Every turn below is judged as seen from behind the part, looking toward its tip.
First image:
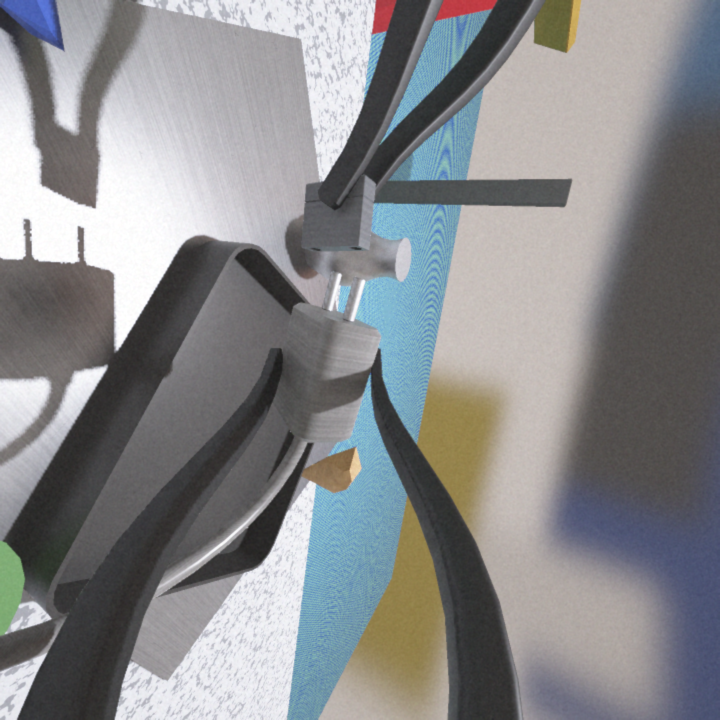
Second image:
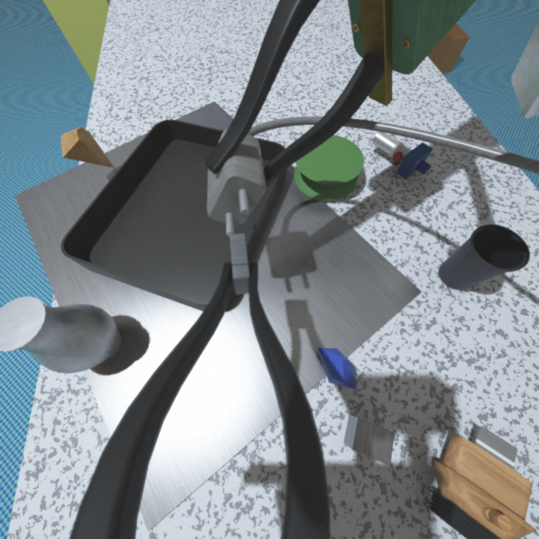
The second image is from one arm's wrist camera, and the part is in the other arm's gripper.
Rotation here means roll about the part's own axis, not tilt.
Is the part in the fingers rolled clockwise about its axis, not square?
Yes

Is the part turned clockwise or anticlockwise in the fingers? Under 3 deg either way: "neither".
Clockwise
